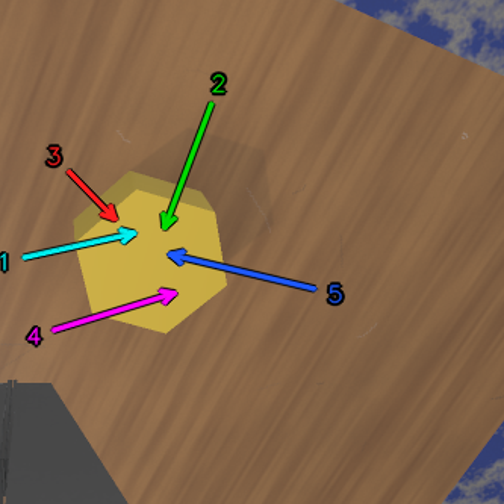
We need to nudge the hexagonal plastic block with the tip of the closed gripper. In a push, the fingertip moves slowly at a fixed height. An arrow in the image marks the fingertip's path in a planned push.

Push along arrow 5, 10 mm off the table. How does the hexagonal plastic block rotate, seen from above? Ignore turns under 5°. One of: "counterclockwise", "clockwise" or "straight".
straight
